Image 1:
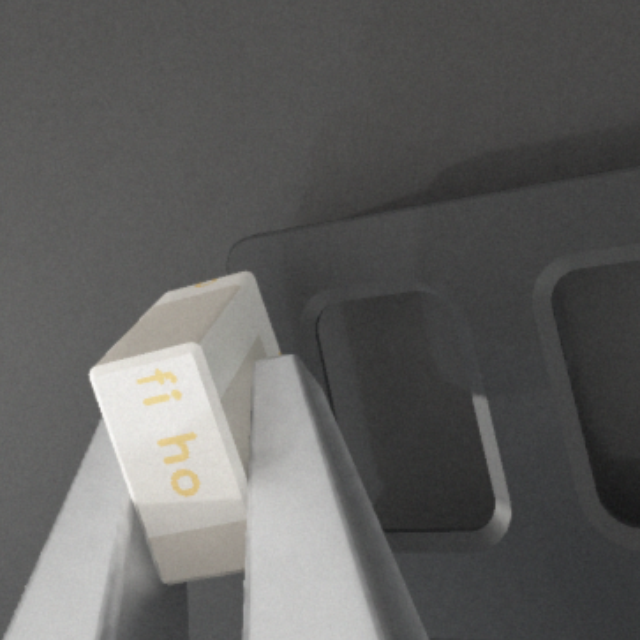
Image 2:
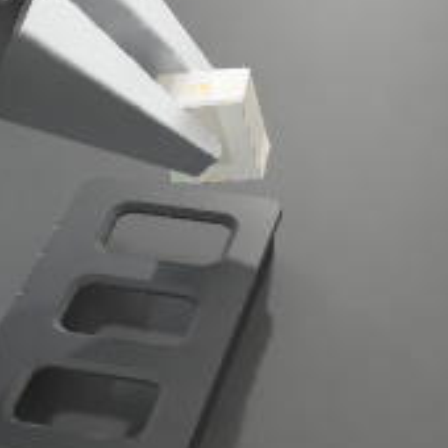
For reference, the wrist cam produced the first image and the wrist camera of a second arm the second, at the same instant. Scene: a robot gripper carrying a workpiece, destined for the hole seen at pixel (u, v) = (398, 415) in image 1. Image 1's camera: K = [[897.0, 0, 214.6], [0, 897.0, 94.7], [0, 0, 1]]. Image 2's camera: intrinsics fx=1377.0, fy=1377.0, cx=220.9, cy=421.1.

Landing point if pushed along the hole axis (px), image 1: [271, 347]
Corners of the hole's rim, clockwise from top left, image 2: [121, 203], [234, 219], [214, 264], [97, 247]
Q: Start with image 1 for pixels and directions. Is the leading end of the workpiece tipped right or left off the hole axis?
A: Left
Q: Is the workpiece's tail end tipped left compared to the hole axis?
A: No
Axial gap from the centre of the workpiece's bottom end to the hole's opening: 11 mm
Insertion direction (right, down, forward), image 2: [0.03, 0.72, 0.69]
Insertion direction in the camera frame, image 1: [0.45, 0.01, 0.89]
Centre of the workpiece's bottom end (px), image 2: [221, 166]
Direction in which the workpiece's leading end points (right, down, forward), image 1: [0.26, -0.11, 0.96]
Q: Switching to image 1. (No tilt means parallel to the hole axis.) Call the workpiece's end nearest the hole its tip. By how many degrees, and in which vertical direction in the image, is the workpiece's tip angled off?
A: 7.1° up
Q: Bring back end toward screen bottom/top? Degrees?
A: Toward screen top, 7.1°
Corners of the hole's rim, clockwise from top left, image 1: [306, 307], [444, 288], [501, 535], [354, 537]
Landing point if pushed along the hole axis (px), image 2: [222, 202]
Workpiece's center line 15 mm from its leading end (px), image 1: [205, 422]
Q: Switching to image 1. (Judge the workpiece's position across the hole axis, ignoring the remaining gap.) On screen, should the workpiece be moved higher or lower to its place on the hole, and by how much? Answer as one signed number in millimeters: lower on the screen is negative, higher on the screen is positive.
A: -6 mm
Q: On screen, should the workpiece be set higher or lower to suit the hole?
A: lower
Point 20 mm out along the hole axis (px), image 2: [162, 164]
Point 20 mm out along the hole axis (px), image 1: [348, 471]
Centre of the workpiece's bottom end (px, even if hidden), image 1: [237, 368]
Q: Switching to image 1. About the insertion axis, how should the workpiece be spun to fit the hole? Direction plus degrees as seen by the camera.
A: CW 4.1°
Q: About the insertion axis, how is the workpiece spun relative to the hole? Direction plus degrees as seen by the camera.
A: CCW 4.1°
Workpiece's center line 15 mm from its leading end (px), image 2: [207, 119]
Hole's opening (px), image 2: [166, 233]
